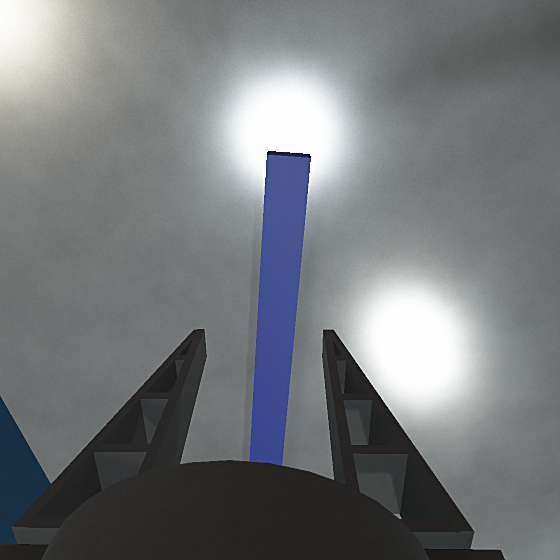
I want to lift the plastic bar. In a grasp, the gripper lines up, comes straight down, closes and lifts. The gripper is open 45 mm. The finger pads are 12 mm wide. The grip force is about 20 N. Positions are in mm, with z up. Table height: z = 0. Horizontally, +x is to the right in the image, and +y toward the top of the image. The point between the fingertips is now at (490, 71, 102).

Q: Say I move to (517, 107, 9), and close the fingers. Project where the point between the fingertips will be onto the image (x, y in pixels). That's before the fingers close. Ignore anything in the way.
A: (323, 190)

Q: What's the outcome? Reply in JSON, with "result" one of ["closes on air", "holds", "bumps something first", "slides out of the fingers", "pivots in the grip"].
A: {"result": "bumps something first"}
